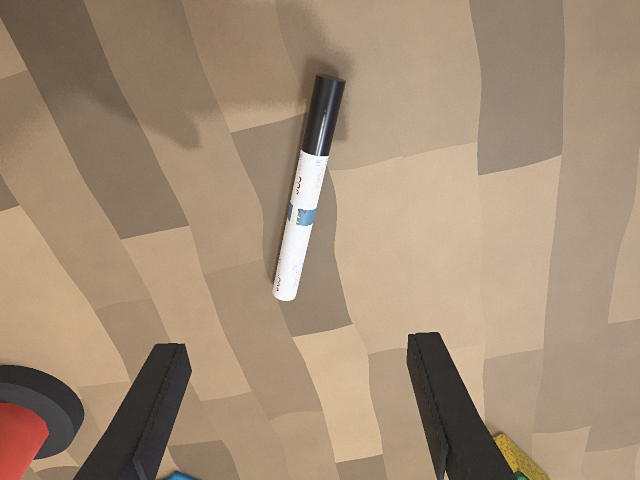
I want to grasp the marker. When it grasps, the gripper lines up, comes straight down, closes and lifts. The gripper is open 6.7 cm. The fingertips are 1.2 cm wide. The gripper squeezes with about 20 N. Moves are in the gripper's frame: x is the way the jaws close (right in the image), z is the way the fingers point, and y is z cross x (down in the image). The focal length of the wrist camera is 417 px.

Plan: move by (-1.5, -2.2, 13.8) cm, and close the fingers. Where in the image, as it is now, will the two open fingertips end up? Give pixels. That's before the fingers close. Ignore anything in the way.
(220, 155) and (336, 149)

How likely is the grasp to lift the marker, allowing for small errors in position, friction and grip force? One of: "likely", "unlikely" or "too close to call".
likely

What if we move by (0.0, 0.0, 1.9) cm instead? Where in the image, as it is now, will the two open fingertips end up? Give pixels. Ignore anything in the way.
(203, 316) and (396, 308)

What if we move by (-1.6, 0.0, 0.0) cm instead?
(137, 359) and (355, 350)

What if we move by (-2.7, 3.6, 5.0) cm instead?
(173, 337) and (320, 331)

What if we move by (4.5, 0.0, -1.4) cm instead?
(336, 385) and (579, 375)
